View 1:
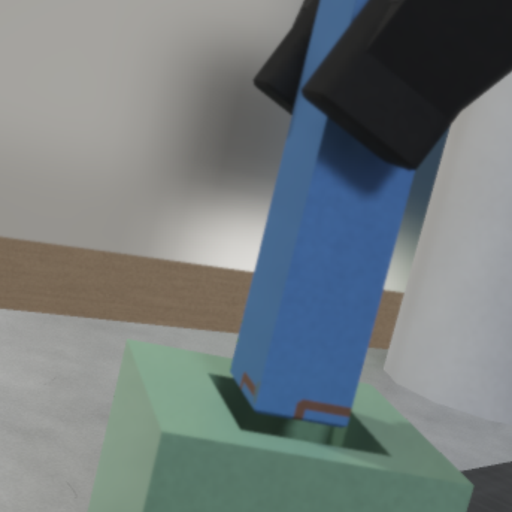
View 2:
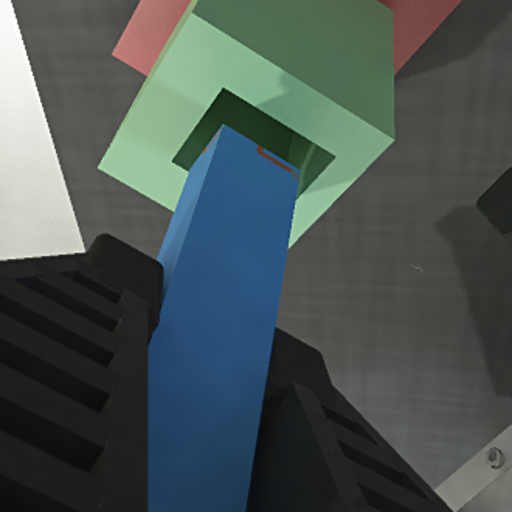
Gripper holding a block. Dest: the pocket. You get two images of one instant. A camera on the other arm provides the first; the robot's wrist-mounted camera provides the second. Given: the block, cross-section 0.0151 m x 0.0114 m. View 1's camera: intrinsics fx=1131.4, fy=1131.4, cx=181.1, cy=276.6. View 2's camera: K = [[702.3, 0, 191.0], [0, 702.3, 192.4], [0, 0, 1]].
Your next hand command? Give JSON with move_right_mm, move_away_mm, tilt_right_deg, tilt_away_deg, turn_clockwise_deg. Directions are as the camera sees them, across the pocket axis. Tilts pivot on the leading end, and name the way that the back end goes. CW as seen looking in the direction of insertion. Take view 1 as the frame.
{"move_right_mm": 1.4, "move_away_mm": 0.3, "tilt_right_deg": 0, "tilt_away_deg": 0, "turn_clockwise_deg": 0}
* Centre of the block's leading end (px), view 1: [284, 400]
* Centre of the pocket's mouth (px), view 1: [293, 412]
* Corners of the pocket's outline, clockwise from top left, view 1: [207, 373], [338, 397], [391, 456], [240, 430]
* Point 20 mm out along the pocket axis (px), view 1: [334, 255]
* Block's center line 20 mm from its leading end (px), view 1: [324, 243]
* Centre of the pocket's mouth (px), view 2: [251, 159]
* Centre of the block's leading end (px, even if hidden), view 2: [244, 168]
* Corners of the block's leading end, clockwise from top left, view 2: [224, 125], [297, 169], [263, 207], [194, 167]
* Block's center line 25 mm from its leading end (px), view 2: [217, 270]
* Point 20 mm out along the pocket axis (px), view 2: [230, 236]
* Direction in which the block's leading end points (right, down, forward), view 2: [0.21, -0.61, 0.76]
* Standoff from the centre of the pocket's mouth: 1.2 mm
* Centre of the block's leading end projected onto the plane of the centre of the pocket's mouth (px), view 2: [245, 164]
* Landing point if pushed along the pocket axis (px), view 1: [282, 409]
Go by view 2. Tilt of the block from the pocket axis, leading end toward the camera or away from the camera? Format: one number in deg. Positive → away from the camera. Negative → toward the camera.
0
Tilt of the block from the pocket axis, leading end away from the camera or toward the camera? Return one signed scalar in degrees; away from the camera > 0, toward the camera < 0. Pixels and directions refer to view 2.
0
